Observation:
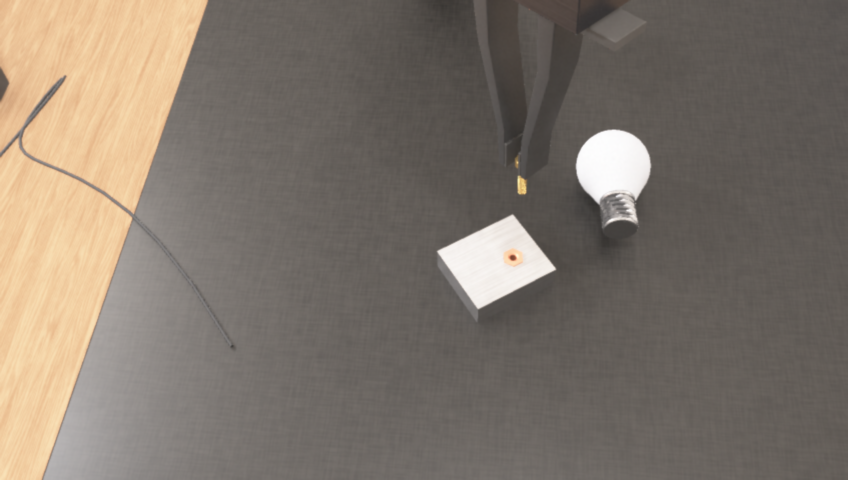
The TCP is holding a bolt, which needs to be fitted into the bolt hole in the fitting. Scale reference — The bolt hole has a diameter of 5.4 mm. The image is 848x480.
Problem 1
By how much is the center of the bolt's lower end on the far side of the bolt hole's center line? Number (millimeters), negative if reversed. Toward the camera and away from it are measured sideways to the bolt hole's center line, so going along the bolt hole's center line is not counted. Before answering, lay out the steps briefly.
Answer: Bottom at (522, 191), bolt hole at (513, 256)
Gap along the axis ≈ 80.6 mm
Pushed straight in, it lands at (515, 262)
Its miss has a component of 5.9 px toward the camera
Scale that way ≈ 1.17 px/mm
Offset = 5.9 / 1.17 = 5.0 mm
So: -5.0

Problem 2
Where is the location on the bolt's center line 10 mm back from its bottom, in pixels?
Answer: (522, 180)

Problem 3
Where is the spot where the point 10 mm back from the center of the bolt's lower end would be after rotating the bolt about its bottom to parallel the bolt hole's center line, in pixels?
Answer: (523, 181)
